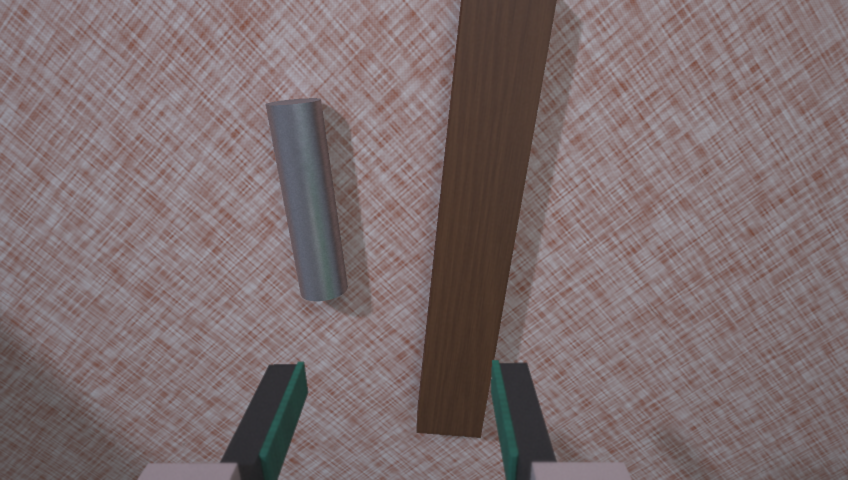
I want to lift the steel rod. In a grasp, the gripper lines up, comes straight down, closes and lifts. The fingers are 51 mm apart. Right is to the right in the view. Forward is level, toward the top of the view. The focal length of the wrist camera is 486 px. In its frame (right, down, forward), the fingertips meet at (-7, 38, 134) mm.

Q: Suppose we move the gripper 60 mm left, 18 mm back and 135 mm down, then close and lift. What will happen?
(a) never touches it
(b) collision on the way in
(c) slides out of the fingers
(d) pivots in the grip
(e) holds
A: e
